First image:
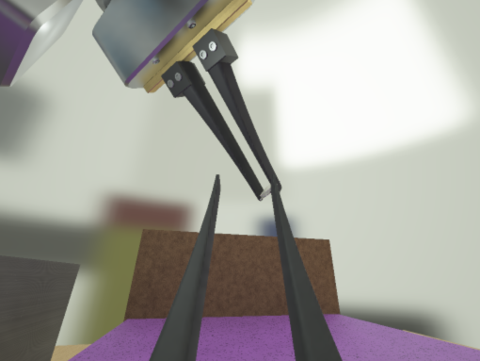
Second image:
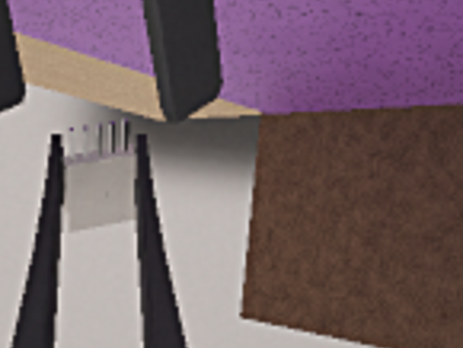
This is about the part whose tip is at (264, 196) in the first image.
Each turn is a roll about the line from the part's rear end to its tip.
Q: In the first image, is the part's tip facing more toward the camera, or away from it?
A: toward

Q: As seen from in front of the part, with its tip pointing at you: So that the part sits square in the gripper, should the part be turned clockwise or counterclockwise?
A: clockwise

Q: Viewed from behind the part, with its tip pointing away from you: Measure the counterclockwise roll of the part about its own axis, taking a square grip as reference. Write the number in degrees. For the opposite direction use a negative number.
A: -14
